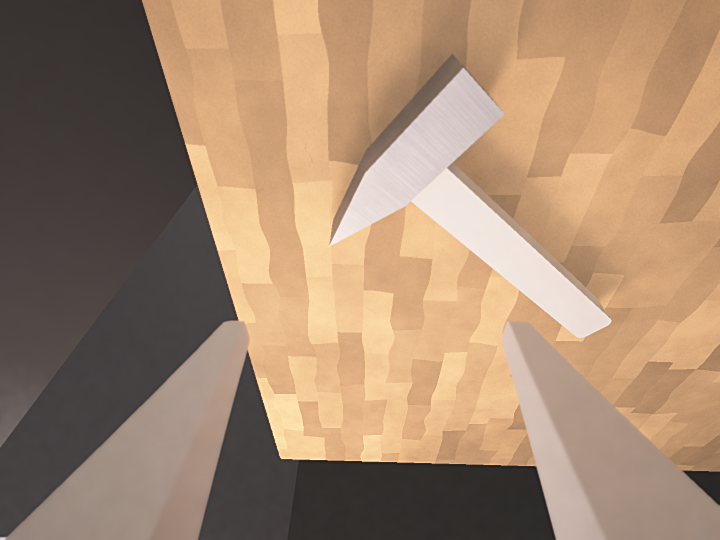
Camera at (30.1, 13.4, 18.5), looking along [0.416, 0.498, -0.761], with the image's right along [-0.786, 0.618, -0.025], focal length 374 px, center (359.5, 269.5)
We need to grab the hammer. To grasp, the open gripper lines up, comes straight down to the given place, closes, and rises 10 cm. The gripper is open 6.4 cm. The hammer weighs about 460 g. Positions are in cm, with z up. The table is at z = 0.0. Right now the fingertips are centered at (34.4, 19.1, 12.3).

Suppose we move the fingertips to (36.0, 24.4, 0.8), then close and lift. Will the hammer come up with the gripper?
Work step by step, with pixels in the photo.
Open fingertips: (349, 234) and (462, 233)
Their height above the table: 0.8 cm
Way in: a finger hits the hammer at (466, 240).
Answer: No

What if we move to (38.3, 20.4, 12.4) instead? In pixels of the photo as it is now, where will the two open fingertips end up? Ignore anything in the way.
(193, 403) and (401, 405)

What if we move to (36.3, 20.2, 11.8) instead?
(237, 359) and (454, 360)
